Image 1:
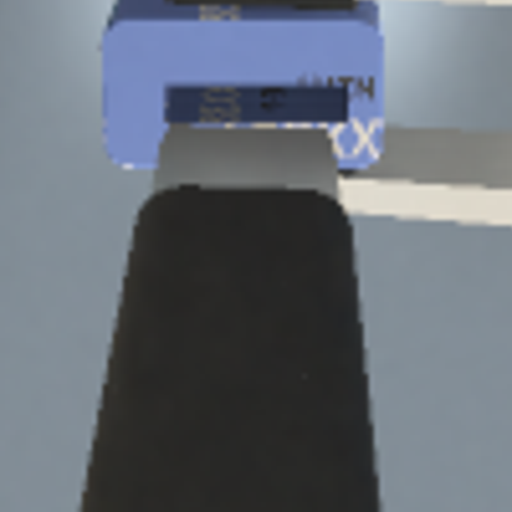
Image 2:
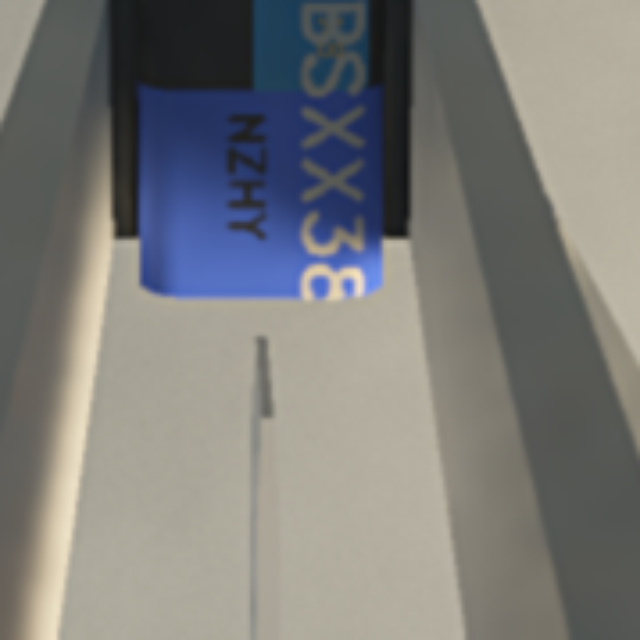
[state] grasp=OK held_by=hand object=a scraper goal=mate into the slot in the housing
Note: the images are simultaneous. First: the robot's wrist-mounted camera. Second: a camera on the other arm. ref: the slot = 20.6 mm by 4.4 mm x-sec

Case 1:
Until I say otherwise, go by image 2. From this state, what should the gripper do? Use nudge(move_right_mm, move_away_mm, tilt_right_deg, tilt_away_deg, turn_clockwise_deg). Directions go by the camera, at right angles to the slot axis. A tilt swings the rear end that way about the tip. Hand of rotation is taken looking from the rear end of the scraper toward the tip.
nudge(0.7, -0.6, 0, 0, -2)
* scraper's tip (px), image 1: (248, 129)
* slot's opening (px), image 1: (255, 103)
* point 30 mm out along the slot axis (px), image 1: (250, 197)
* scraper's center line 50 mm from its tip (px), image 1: (239, 325)
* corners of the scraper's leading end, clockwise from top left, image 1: (169, 123), (327, 128), (326, 136), (169, 131)
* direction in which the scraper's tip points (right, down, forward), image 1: [0.00, -0.36, 0.93]
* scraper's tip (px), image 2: (264, 374)
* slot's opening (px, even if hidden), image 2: (272, 234)
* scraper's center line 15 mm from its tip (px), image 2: (264, 561)
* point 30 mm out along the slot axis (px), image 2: (272, 609)
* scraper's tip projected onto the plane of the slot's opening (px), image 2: (264, 231)
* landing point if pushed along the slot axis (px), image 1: (250, 97)
